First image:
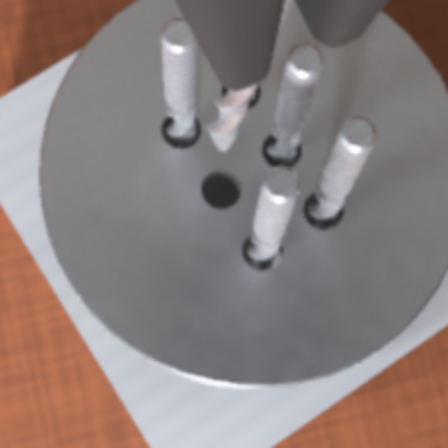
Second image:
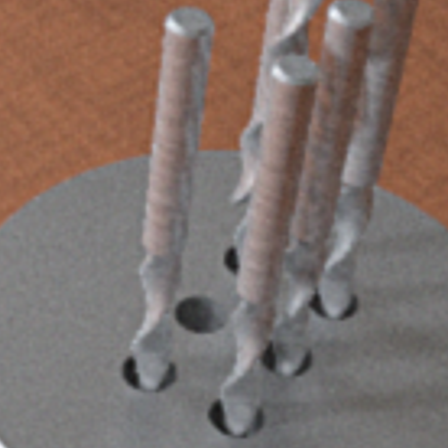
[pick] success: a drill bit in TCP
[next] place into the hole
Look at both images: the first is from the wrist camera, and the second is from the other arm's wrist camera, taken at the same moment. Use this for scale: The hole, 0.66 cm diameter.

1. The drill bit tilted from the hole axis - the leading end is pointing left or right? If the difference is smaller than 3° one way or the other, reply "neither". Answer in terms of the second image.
Left

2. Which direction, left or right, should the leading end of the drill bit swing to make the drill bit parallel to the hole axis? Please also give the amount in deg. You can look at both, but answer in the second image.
Right, 5°

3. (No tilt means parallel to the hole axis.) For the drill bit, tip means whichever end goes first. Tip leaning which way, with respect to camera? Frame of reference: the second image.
Away from the camera.

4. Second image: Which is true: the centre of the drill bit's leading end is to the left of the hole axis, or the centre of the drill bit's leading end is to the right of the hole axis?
Right

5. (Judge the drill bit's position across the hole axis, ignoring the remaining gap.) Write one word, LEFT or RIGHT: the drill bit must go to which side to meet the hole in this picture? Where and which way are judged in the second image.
LEFT

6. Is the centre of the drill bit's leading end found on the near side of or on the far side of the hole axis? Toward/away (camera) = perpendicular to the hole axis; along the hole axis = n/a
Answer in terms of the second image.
Far side

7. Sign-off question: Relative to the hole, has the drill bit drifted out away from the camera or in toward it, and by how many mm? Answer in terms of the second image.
Out away from the camera, 2.8 mm
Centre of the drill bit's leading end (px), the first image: (218, 137)
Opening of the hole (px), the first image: (221, 189)
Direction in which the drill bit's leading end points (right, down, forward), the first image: [-0.10, 0.38, 0.92]
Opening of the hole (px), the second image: (200, 314)
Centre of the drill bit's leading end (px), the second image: (246, 193)
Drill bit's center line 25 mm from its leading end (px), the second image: (295, 22)
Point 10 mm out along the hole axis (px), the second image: (209, 252)
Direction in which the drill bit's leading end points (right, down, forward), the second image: [-0.21, 0.61, 0.77]
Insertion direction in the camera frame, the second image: [-0.12, 0.66, 0.74]
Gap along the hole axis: 17.3 mm
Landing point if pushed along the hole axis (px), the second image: (229, 302)
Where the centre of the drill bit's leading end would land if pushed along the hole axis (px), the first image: (216, 163)

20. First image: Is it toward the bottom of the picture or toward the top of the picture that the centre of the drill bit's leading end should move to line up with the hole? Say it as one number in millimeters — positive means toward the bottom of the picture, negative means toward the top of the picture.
4.2

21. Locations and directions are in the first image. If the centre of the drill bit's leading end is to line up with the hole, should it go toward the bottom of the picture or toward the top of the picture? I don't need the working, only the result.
Down
